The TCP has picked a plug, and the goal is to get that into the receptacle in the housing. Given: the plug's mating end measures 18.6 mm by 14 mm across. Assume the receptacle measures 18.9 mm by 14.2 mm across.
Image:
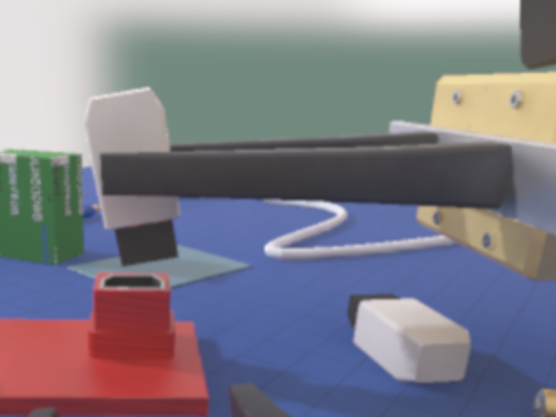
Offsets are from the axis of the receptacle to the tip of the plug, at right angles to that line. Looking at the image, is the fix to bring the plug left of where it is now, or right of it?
The fix is to bring it left.
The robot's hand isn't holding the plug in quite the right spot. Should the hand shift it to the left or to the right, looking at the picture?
It should shift it to the left.
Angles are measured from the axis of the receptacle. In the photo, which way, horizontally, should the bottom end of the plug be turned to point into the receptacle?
Left
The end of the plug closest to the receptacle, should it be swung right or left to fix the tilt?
It should be swung left.
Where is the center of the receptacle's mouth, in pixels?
[132, 281]
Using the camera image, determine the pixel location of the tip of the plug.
[150, 256]
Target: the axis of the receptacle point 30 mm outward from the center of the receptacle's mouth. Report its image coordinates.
[133, 191]
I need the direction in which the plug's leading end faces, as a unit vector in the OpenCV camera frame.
[0.16, 0.90, 0.39]
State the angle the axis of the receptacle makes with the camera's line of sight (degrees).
73°
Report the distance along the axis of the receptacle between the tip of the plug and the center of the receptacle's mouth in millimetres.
9 mm
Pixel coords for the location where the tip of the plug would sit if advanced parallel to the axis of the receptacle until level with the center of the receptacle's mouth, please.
[149, 281]
